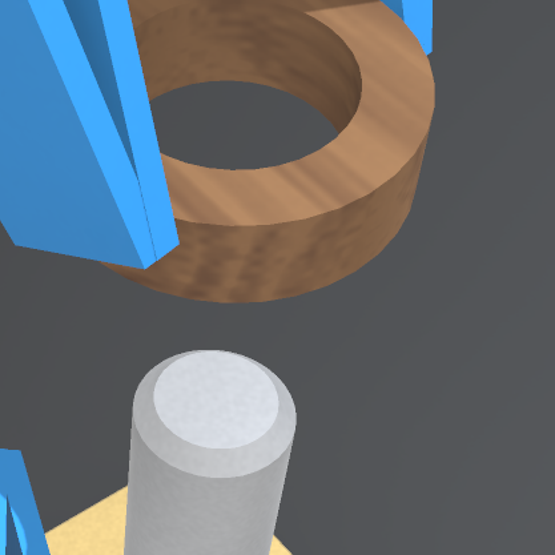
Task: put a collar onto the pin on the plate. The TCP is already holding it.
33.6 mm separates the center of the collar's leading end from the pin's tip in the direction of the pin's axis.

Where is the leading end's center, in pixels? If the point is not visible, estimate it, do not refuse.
(228, 161)

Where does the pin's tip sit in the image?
(216, 398)

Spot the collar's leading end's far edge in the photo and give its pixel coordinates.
(244, 40)

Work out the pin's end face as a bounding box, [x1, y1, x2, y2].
[153, 351, 278, 448]

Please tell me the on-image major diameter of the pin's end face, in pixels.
125

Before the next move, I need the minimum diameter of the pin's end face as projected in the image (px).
96

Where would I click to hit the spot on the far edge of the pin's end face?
(221, 352)

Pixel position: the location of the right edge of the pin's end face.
(278, 406)

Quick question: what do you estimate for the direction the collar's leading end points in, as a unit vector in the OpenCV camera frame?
[0.04, 0.62, 0.78]

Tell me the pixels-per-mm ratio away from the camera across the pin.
7.7

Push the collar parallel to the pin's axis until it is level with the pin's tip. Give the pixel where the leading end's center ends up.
(197, 421)

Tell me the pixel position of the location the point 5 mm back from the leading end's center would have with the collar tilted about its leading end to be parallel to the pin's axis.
(234, 111)

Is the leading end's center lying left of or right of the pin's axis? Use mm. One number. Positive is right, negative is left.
-2

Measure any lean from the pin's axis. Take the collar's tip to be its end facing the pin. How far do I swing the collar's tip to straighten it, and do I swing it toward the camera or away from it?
5°, toward the camera

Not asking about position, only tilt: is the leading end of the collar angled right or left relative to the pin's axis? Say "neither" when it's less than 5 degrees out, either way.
neither

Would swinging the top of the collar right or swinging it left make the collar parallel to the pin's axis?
Right

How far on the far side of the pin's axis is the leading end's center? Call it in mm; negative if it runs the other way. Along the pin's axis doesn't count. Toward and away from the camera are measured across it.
-3

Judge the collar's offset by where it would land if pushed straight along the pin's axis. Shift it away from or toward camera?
Away
